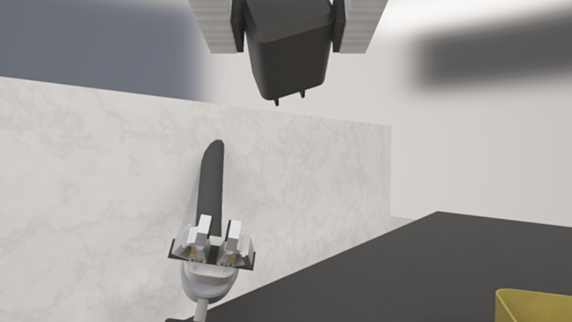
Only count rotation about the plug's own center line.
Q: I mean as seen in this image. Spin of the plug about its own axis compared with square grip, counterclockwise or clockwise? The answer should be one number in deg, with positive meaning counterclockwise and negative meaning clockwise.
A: +20

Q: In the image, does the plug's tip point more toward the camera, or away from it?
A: away

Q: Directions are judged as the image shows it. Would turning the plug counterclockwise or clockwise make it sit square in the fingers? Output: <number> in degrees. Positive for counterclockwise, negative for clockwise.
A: -20

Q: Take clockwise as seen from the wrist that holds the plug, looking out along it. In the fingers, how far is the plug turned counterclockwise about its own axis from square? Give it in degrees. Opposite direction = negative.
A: +20

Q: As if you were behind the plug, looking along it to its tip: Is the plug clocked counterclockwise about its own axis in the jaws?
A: yes
